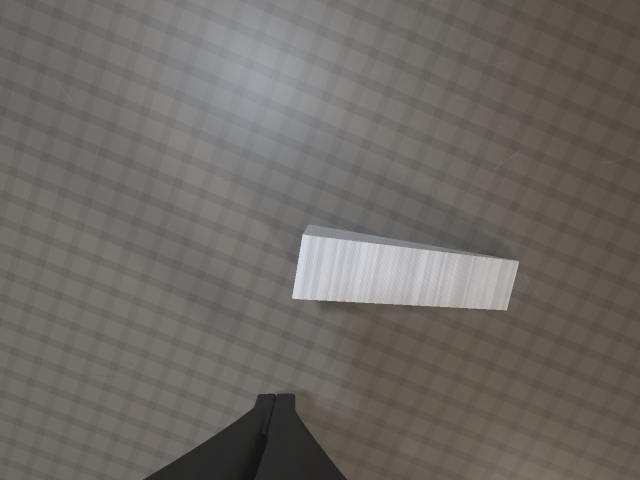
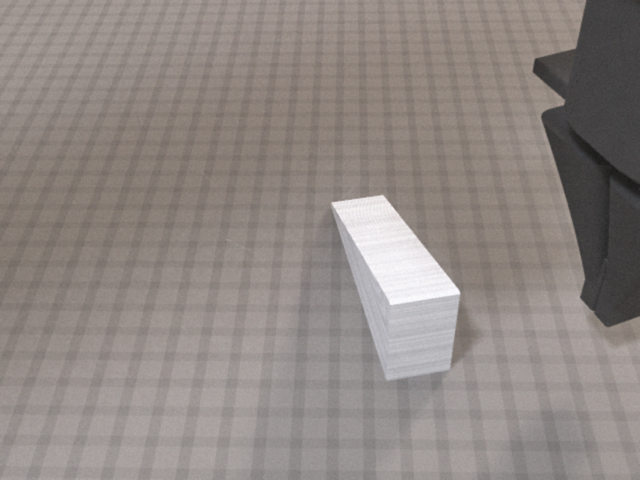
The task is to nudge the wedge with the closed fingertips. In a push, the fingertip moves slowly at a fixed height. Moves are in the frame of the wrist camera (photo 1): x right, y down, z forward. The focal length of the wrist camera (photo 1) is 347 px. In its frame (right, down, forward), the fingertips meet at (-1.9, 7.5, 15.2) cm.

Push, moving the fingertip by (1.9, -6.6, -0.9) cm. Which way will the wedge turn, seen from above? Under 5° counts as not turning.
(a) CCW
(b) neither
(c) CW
c
